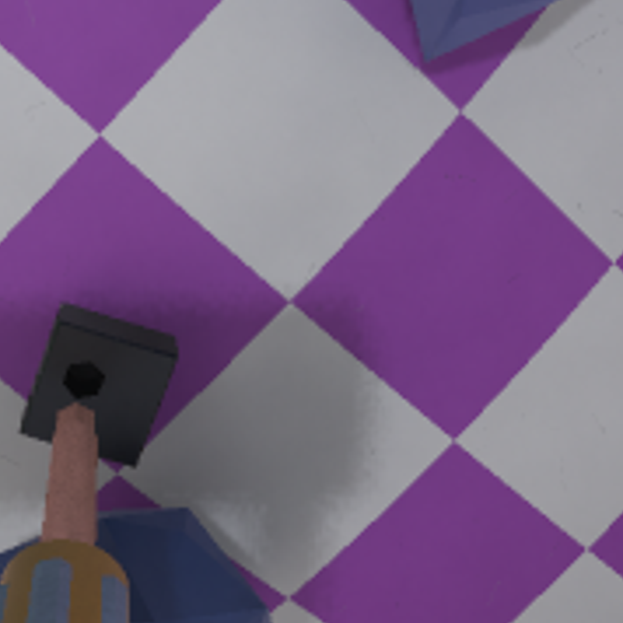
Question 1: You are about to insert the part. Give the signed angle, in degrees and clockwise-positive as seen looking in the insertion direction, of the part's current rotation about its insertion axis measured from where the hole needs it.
-18°
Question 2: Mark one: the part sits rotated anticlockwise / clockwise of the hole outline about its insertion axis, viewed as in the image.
anticlockwise
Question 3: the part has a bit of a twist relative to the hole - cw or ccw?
ccw
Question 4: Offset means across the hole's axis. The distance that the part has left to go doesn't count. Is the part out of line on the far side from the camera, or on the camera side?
On the far side from the camera, 3.8 mm.
